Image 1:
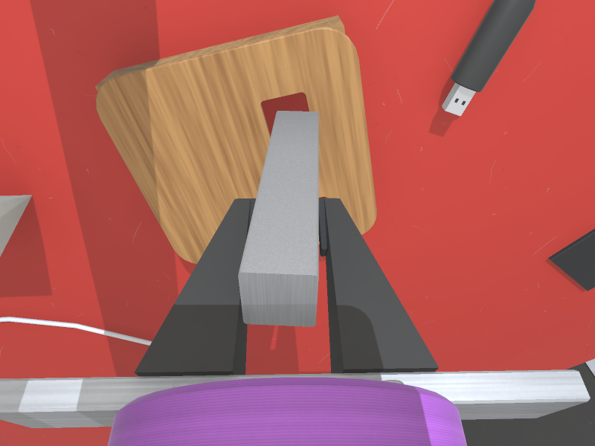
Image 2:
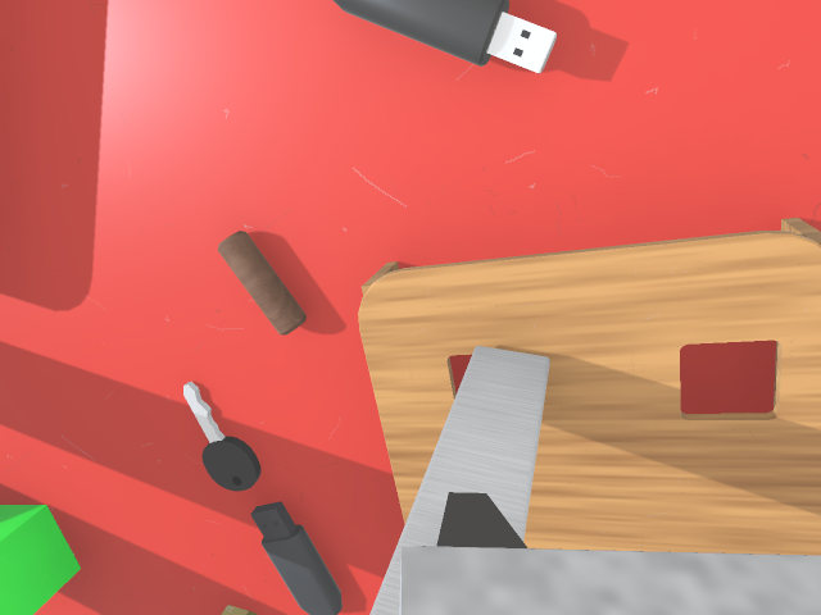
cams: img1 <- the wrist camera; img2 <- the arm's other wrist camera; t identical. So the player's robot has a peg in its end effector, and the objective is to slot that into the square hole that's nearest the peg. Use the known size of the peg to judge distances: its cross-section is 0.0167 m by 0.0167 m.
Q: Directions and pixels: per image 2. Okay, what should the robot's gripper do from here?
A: Swing the peg's rear end 4 degrees nearer to the camera, pivoting on its tip. Twist it 13 degrees anticlockwise, as seen from its rear end. Shift the peg 4 mm to the left and 4 mm further from the camera. Then guide it straight in.
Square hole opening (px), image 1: (287, 118)
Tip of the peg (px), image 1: (297, 131)
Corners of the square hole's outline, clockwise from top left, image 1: (259, 101), (305, 91), (314, 134), (271, 143)
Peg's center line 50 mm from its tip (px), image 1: (289, 200)
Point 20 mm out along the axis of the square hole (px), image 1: (287, 140)
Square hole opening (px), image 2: (489, 388)
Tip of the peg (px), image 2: (508, 382)
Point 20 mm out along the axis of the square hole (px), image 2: (474, 436)
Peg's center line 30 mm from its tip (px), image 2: (485, 471)
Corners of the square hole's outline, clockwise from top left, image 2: (446, 355), (523, 352), (532, 421), (457, 421)
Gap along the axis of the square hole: 3 mm
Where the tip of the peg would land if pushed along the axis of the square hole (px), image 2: (509, 377)
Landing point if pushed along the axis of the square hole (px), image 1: (297, 128)
